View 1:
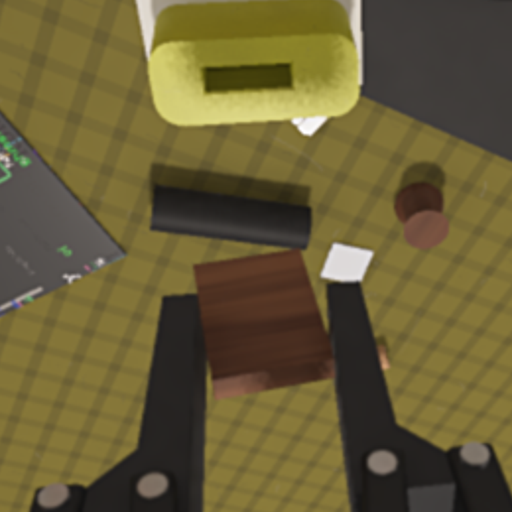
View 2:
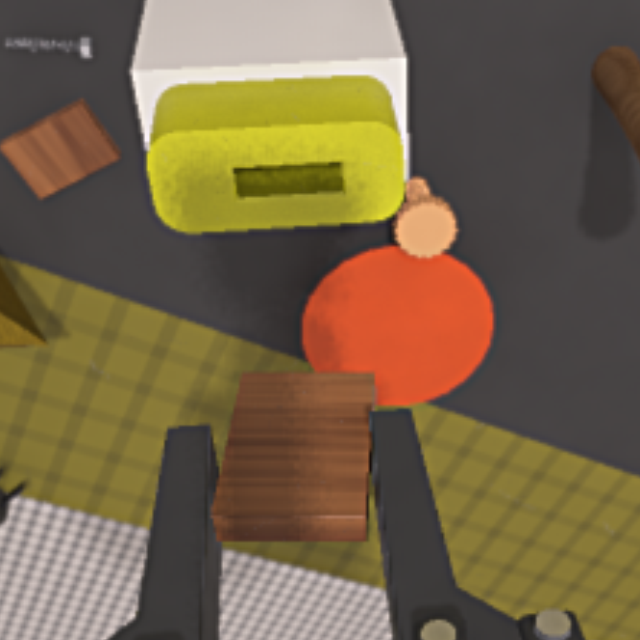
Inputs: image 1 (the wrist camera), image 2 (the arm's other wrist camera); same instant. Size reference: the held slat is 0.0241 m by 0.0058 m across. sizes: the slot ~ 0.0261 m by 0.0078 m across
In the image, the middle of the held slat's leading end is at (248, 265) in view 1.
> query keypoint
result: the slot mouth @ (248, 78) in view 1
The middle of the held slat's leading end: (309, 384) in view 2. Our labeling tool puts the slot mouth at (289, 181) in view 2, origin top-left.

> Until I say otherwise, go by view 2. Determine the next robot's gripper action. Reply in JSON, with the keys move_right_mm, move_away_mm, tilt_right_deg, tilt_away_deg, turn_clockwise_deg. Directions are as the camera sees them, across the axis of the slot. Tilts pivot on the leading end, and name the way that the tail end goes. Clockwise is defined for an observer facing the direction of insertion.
{"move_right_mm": -1.6, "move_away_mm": 3.6, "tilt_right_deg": 7, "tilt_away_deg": 0, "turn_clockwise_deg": 0}
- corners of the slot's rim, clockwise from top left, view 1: (201, 68), (291, 63), (292, 88), (205, 93)
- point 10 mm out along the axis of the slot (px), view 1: (248, 94)
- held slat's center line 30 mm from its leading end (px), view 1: (269, 355)
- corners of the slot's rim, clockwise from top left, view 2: (233, 169), (341, 163), (343, 192), (237, 199)
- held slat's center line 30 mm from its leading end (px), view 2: (293, 499)
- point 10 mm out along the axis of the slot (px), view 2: (290, 201)
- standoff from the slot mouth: 86 mm
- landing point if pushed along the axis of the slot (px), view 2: (295, 167)
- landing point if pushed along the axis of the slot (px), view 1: (243, 89)
